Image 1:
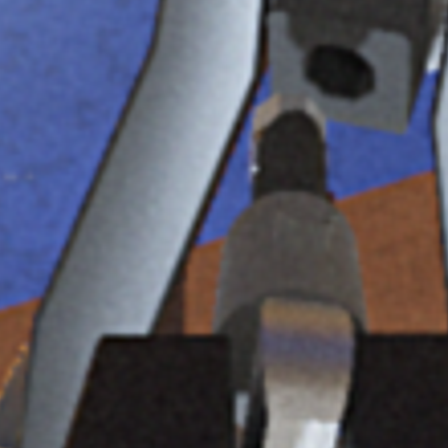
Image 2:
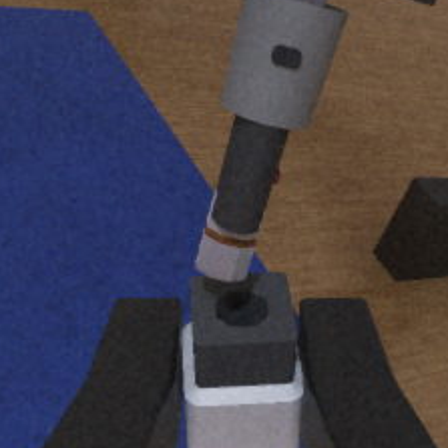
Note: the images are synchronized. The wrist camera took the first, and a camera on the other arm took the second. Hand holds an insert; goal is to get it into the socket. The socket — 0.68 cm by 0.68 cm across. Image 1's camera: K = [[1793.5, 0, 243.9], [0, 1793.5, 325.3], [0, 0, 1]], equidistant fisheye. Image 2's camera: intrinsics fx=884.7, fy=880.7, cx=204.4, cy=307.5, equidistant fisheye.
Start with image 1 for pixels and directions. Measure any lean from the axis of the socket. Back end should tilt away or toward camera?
away

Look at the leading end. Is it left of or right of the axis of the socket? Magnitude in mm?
left, 2.7 mm

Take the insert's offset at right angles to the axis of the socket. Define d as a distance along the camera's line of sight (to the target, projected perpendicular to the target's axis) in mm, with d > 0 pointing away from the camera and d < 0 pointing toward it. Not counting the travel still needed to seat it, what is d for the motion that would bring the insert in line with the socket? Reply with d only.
-1.0

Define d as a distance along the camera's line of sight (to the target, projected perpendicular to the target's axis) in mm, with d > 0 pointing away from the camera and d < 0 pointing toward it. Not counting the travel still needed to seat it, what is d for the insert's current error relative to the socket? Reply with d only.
1.0

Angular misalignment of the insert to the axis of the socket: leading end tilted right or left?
left

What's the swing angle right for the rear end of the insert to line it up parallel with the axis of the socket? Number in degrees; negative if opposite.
-11

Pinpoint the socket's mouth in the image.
[338, 74]

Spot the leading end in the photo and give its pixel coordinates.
[288, 123]

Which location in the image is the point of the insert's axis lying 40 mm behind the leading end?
[290, 404]

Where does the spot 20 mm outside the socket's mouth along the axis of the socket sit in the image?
[277, 236]

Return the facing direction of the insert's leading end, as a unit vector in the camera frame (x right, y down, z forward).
[0.02, -0.60, 0.80]

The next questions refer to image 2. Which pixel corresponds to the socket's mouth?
[242, 307]

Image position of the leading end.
[220, 270]

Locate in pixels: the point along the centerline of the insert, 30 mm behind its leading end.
[285, 42]

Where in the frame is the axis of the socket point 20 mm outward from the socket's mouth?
[243, 184]

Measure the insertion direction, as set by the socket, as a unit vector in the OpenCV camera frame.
[0.02, 0.72, 0.69]

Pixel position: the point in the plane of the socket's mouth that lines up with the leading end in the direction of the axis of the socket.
[220, 309]

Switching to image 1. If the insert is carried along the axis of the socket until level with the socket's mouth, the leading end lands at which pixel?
[308, 70]

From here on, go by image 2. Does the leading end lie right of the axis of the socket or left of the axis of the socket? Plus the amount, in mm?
left, 2.9 mm

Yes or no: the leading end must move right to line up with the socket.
yes
